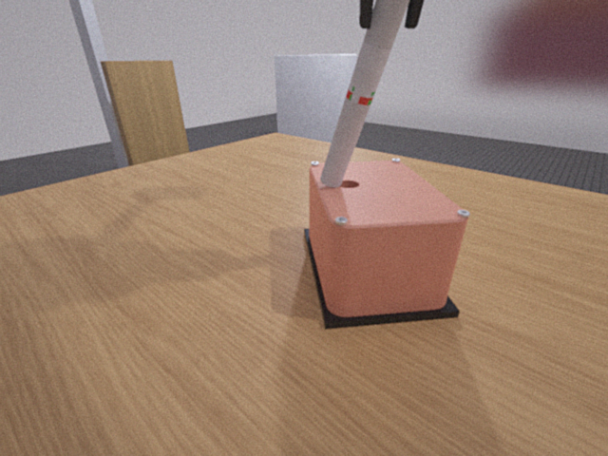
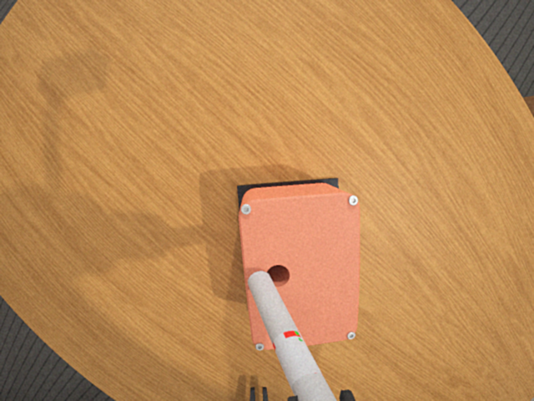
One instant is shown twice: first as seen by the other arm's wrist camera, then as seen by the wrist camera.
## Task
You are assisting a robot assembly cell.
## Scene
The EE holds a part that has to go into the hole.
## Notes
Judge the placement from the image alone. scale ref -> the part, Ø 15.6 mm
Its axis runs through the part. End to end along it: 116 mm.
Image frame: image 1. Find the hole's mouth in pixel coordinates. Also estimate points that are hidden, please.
(348, 184)
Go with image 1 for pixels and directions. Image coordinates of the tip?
(330, 182)
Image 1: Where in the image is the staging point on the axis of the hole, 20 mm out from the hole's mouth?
(349, 156)
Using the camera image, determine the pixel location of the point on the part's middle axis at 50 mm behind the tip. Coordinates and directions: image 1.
(353, 112)
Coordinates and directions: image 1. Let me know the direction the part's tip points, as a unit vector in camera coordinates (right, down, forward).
[-0.23, 0.74, 0.63]
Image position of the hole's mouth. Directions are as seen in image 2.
(277, 275)
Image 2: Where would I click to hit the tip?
(258, 279)
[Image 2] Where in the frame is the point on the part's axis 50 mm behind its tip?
(282, 331)
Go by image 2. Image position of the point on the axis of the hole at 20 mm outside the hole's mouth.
(280, 288)
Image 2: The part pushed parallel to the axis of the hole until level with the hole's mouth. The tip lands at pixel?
(258, 278)
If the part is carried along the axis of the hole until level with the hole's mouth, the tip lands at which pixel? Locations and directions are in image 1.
(330, 185)
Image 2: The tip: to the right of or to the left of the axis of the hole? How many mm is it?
left, 13.1 mm
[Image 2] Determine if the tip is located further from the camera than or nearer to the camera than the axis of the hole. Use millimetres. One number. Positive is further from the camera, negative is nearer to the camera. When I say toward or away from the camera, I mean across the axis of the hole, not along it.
0.3
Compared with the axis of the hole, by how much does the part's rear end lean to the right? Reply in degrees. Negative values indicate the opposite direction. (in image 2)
12
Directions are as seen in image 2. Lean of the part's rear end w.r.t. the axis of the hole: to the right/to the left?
right
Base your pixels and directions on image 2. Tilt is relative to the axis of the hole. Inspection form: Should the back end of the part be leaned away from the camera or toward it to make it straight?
The back end should be leaned 14° toward the camera.
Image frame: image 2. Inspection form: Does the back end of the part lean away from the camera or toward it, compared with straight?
The back end leans 14° away from the camera.
